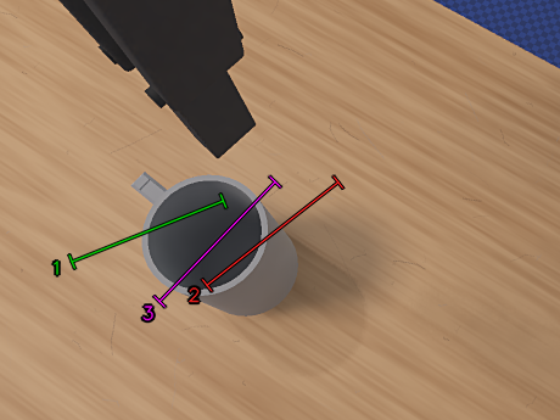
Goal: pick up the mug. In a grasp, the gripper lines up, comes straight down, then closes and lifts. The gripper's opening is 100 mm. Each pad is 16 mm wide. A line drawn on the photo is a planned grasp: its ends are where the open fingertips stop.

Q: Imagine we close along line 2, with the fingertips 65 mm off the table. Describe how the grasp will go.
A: A finger hits the mug on the way in.
